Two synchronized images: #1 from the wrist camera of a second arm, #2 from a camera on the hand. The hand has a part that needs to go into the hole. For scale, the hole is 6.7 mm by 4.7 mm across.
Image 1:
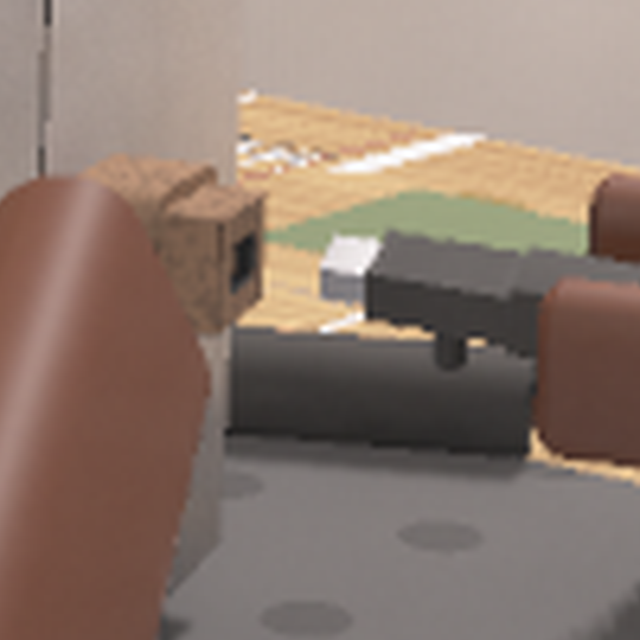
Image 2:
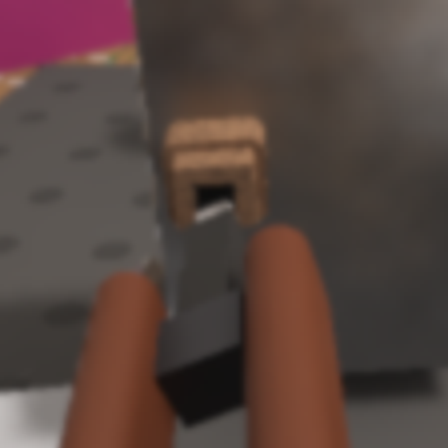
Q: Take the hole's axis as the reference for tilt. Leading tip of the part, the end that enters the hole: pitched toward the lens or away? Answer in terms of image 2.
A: Toward the lens
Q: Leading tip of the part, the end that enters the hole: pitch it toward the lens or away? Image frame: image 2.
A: Away
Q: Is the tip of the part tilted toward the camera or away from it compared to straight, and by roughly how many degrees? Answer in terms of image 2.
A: Toward the camera, 3°
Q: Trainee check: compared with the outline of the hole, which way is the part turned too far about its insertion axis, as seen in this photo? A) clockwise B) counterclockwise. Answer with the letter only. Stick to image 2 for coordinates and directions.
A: B
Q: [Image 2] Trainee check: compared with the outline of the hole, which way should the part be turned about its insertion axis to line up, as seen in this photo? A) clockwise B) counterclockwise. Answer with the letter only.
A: A
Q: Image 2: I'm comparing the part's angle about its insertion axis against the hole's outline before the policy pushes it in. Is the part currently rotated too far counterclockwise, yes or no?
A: Yes.
